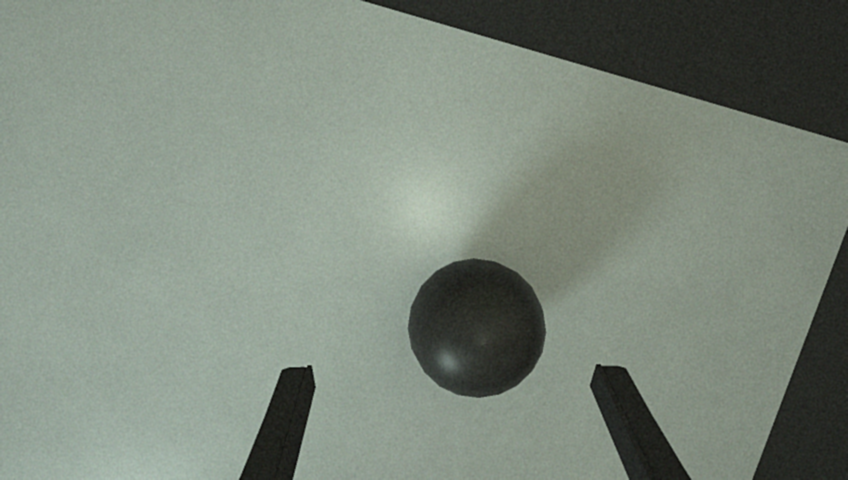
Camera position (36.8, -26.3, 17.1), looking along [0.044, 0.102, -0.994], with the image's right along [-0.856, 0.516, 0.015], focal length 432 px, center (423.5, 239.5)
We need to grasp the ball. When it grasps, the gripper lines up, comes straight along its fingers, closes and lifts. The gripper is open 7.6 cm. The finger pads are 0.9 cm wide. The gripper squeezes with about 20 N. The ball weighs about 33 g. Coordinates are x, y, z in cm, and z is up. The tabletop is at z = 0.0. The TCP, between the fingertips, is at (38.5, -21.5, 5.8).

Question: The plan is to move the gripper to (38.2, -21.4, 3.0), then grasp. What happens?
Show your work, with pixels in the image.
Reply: Open fingertips: (341, 339) and (566, 339)
Their height above the table: 3.0 cm
Way in: clear.
The fingers overlap it by 1.7 cm from their tips.
Width at the pads: 4.4 cm
Once gripped, the pads press on it about 20° from head-on.
Weight: about 33 g
Center of mass: (475, 326)
The pads can hold that.
Answer: It's held firmly, and lifts cleanly.

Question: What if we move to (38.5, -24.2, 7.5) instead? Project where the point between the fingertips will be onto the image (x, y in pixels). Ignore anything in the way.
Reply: (400, 310)
